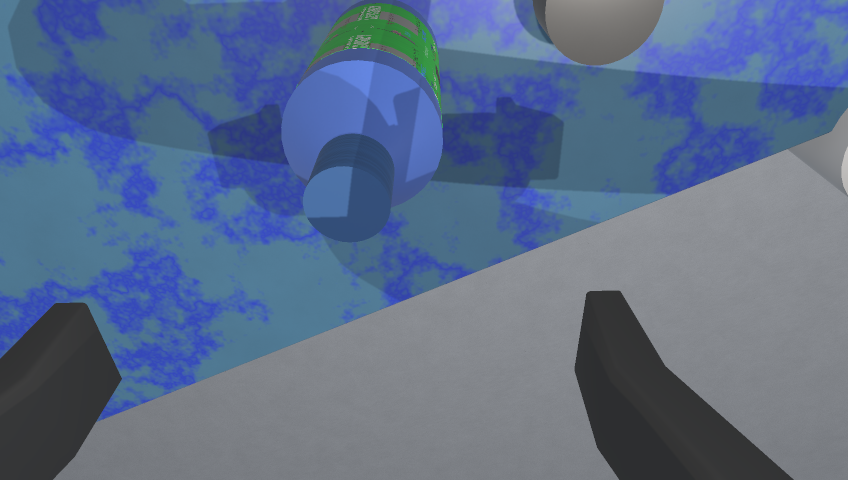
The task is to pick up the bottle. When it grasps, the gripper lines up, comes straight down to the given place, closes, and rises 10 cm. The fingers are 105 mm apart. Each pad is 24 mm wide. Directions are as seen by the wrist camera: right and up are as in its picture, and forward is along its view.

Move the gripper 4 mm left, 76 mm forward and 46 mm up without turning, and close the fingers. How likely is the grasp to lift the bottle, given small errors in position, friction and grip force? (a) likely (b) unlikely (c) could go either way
a

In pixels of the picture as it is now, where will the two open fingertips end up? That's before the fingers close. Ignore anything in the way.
[213, 177] and [508, 168]
